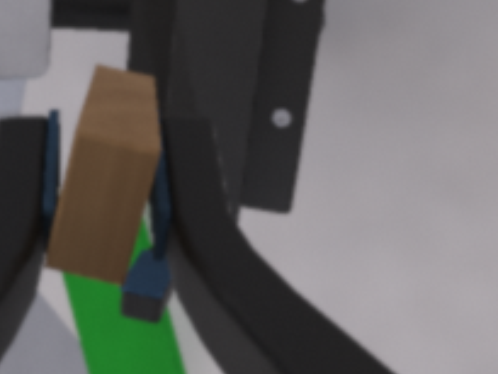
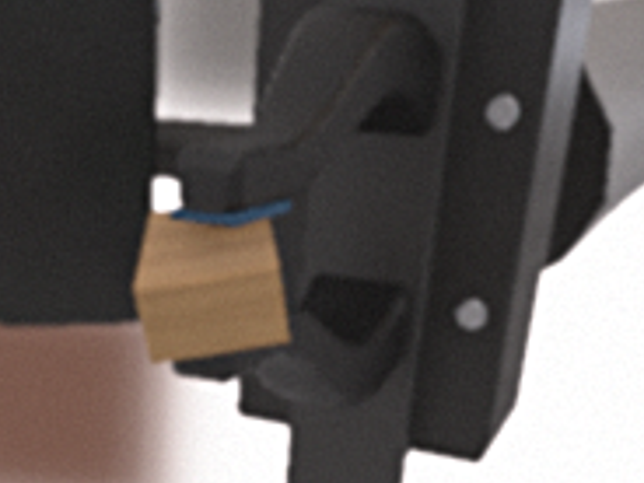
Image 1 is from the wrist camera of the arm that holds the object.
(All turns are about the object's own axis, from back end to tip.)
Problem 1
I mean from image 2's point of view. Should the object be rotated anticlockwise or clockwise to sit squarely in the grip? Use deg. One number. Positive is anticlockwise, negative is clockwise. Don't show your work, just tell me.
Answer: -13
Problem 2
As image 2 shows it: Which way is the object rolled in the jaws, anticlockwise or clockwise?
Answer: Anticlockwise
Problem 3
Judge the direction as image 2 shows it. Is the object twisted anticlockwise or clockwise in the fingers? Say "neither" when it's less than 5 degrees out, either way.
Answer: Anticlockwise
